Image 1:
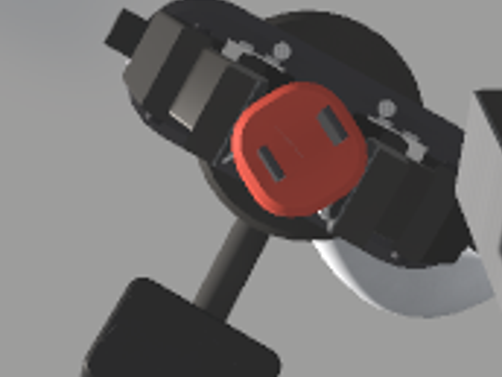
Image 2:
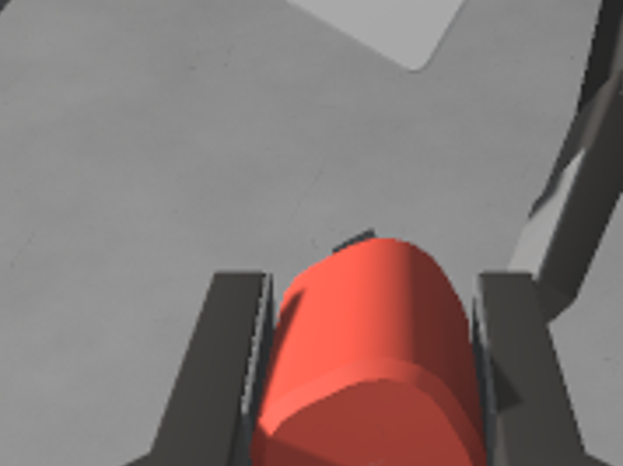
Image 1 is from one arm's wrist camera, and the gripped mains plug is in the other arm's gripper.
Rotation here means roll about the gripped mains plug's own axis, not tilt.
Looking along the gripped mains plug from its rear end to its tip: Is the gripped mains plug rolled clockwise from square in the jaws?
No

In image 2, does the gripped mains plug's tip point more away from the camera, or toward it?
Away

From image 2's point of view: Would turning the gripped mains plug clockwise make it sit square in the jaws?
Yes

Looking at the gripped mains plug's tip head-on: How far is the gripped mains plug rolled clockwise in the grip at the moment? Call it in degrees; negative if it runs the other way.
29

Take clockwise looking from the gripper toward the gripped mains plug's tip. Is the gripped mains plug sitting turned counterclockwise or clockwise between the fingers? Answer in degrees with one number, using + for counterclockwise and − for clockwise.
29
